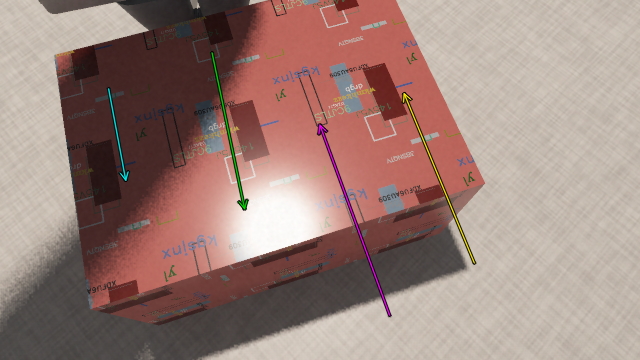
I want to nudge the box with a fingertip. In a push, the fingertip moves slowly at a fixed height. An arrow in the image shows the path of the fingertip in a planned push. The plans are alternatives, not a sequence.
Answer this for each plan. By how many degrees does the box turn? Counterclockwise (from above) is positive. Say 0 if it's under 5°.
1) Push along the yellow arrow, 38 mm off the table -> 37
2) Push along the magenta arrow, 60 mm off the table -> 15
